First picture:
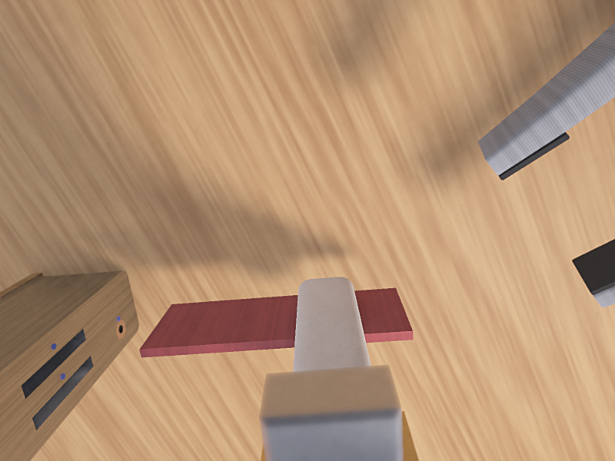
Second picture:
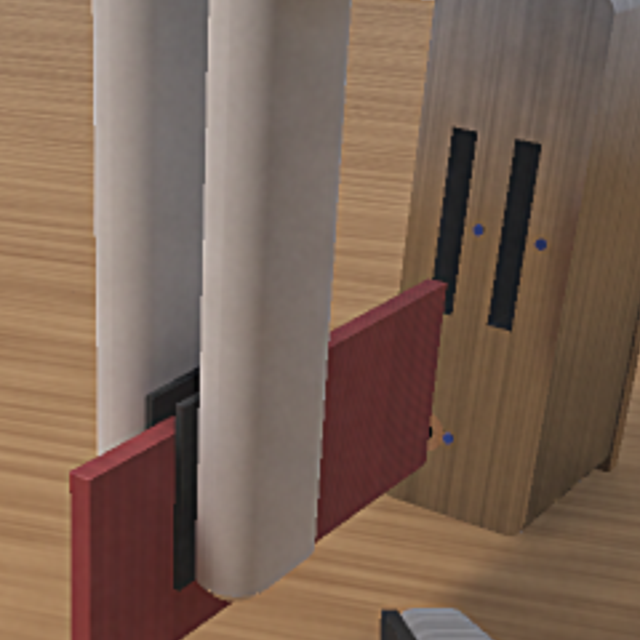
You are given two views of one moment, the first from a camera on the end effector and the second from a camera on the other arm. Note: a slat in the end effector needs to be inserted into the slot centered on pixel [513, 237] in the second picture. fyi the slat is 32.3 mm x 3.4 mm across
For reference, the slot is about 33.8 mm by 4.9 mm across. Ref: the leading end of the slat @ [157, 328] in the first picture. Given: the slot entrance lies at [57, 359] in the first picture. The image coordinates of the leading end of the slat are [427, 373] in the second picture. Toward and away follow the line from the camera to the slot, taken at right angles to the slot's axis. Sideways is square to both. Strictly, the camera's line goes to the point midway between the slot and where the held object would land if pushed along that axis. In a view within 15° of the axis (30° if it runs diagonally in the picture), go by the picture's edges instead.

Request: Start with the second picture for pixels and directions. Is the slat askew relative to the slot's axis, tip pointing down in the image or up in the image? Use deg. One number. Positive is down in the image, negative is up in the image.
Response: -1

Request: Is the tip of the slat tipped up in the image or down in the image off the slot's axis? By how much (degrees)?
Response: Up, 1°

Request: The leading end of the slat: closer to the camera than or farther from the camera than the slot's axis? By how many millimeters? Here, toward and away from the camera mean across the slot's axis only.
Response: Farther, 10 mm

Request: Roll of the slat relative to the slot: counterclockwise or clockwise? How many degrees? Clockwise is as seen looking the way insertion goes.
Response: Counterclockwise, 1°

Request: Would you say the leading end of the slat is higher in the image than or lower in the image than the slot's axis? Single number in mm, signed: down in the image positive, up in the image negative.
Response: 13

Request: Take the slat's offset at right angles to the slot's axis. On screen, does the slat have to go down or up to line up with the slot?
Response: Up
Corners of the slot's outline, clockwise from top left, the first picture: [21, 385], [83, 328], [86, 339], [25, 399]
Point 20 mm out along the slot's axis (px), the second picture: [461, 264]
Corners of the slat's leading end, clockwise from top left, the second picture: [428, 278], [447, 282], [426, 463], [408, 458]
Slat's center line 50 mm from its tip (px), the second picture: [264, 476]
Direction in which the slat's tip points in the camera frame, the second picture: [0.60, -0.37, 0.71]
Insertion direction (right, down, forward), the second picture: [0.61, -0.36, 0.71]
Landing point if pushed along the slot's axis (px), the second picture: [502, 327]
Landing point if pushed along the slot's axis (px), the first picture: [83, 333]
